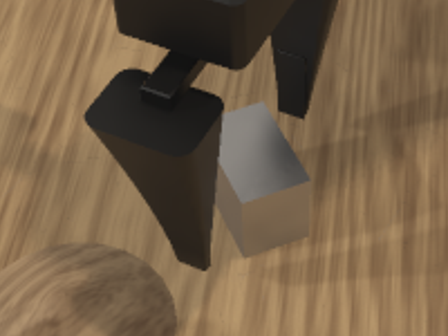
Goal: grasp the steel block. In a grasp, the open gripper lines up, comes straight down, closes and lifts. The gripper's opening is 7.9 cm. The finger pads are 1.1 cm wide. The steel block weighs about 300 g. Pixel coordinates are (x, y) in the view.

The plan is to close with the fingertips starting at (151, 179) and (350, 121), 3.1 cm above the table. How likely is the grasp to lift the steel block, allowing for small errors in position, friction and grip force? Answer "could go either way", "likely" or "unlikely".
could go either way
